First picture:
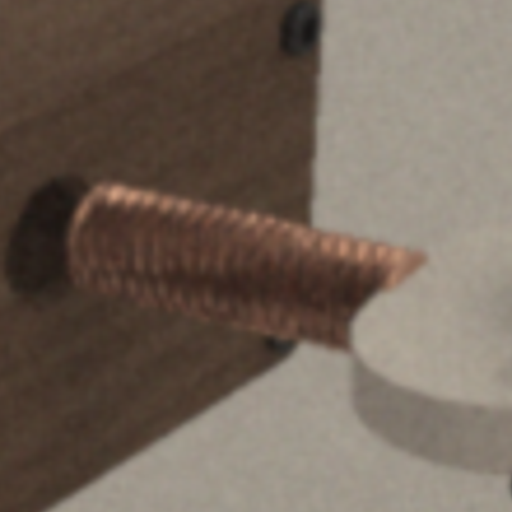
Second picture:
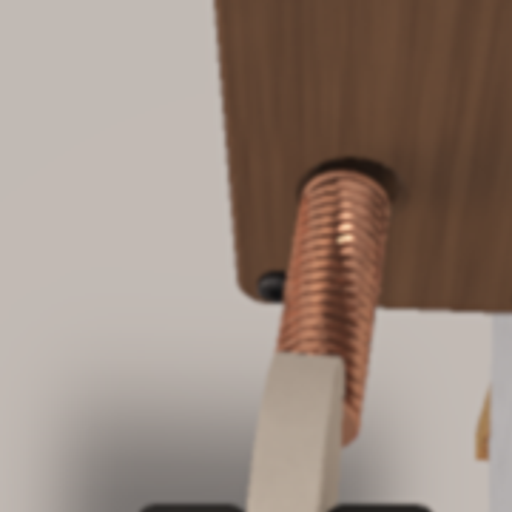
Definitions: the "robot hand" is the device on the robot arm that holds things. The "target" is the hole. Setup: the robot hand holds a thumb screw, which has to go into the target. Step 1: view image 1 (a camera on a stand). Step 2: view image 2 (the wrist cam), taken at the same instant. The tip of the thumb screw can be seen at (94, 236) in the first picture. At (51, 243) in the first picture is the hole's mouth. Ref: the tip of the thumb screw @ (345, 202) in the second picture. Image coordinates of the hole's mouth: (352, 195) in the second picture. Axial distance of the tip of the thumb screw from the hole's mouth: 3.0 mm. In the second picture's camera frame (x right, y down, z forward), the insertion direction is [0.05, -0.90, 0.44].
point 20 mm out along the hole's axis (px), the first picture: (234, 312)
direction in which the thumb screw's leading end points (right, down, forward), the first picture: [-0.80, -0.21, 0.55]
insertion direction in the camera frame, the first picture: [-0.74, -0.32, 0.59]
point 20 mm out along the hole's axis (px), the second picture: (345, 342)
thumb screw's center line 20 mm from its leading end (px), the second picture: (324, 340)
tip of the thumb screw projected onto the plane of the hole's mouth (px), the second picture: (346, 181)
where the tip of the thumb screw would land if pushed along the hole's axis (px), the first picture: (68, 226)

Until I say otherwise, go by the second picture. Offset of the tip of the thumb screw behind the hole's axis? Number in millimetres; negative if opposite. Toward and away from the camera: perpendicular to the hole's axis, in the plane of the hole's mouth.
-2.4

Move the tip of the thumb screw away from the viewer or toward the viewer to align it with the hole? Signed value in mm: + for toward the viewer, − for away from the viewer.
-2.4

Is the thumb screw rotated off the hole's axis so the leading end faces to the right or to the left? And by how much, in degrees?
4° right

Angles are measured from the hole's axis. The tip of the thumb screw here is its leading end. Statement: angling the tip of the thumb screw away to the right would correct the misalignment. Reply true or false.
false

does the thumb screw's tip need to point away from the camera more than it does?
no

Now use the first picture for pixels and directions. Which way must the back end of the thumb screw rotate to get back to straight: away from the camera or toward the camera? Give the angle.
Toward the camera, 3°

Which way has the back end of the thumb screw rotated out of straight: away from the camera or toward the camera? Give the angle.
Away from the camera, 3°
